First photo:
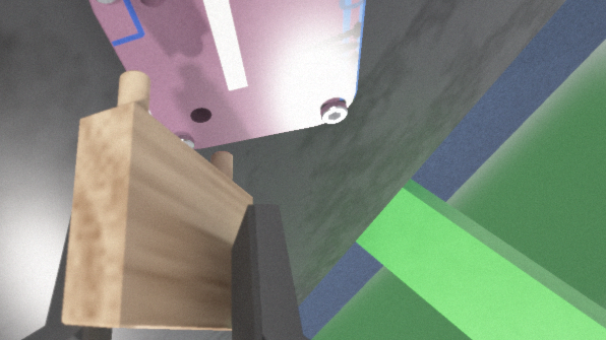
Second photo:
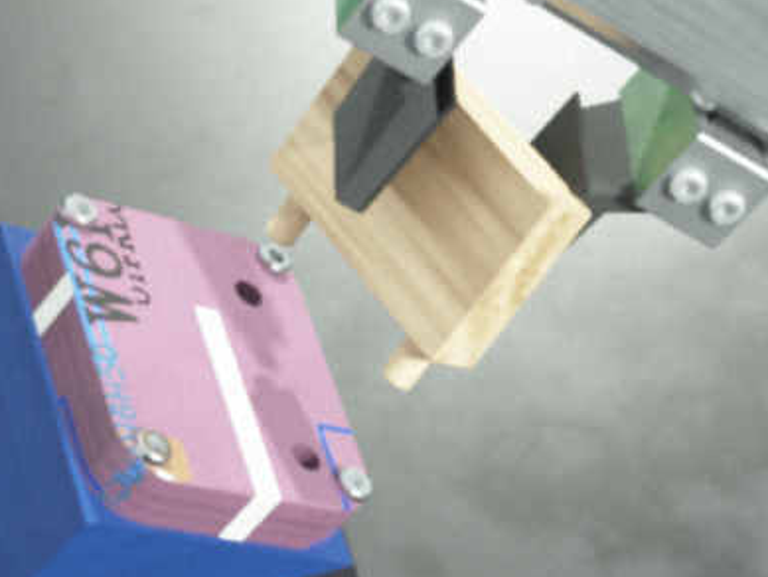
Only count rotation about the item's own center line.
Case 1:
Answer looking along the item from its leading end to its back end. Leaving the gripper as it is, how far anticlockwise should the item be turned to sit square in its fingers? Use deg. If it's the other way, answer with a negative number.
+31
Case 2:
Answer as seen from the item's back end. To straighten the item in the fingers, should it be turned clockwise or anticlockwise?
Clockwise
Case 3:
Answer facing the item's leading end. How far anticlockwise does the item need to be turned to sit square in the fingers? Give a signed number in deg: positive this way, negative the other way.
+31
